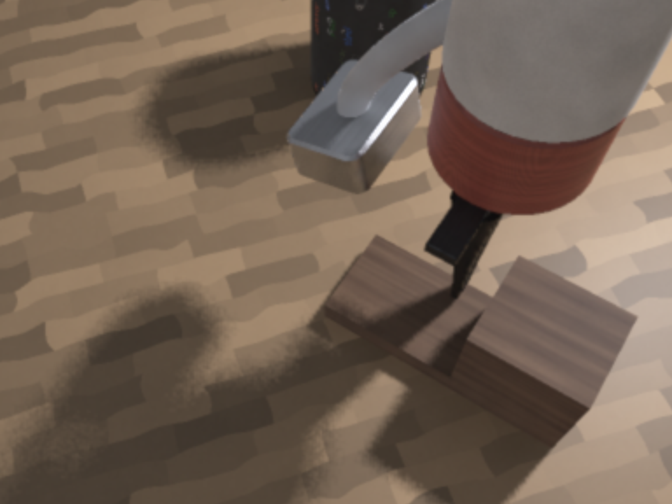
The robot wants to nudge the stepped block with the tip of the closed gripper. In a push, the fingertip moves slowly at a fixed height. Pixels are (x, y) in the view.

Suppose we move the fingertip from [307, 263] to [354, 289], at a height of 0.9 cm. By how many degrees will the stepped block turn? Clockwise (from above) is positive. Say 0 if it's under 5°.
0
